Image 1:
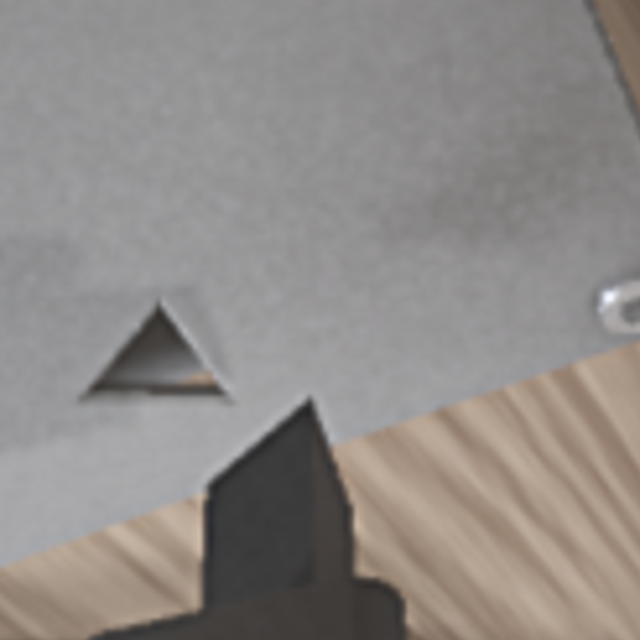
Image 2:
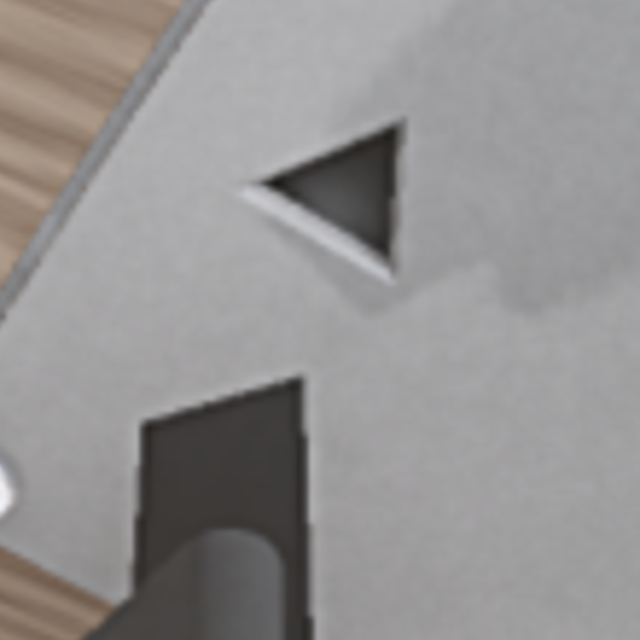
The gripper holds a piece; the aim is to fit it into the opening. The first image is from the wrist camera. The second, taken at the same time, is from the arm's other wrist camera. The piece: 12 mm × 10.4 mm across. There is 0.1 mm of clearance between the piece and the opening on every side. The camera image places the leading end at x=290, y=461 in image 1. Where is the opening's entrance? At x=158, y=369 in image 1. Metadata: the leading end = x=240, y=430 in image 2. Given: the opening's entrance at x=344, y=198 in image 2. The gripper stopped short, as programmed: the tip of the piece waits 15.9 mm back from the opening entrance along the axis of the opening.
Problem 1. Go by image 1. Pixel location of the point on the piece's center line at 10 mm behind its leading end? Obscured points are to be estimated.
x=290, y=550
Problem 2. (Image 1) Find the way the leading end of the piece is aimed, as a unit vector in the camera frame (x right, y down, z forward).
[-0.01, -0.75, 0.66]
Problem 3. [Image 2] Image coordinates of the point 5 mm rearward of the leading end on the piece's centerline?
x=239, y=478
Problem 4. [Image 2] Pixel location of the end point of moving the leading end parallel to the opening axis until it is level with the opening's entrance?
x=265, y=309
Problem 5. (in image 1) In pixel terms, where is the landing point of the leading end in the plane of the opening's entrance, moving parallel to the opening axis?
x=279, y=320
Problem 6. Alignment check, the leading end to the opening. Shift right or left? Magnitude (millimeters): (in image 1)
10.3 mm left
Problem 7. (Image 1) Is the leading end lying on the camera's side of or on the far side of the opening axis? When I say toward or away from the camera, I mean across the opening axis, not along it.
camera's side
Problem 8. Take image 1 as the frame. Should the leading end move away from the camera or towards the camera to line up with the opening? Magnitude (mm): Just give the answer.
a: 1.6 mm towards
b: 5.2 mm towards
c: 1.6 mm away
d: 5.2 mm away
d
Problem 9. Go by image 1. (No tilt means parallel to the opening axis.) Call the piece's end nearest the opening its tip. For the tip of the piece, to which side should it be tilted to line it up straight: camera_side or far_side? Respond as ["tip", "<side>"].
["tip", "camera_side"]
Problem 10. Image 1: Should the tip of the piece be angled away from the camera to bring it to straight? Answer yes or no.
no
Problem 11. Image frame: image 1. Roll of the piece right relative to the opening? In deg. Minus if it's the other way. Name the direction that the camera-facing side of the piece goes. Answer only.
9
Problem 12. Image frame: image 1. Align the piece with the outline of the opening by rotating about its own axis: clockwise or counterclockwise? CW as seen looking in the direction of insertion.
counterclockwise
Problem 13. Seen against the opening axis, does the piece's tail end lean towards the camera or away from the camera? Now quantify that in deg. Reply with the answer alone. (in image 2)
4° away
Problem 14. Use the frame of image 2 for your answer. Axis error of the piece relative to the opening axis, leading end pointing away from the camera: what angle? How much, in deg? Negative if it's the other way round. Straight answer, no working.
-4
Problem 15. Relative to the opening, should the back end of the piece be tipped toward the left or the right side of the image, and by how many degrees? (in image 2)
Toward the left side, 7 degrees
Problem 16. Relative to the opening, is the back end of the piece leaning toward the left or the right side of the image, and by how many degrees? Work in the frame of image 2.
Toward the right side, 7 degrees
